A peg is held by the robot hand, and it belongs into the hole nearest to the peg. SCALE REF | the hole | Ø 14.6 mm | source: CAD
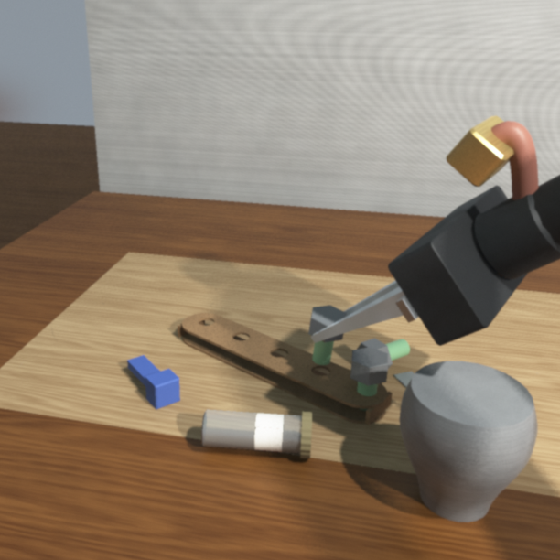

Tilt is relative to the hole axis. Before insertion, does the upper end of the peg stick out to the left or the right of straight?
right
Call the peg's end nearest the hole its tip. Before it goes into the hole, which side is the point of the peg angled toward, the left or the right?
It's angled toward the left.
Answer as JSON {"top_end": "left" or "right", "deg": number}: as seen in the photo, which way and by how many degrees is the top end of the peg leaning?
{"top_end": "right", "deg": 5}
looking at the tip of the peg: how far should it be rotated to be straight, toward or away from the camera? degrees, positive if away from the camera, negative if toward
-6°
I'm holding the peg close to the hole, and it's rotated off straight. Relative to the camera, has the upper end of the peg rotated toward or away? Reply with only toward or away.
toward
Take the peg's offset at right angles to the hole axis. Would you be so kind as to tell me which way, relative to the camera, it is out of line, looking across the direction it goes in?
Away from the camera
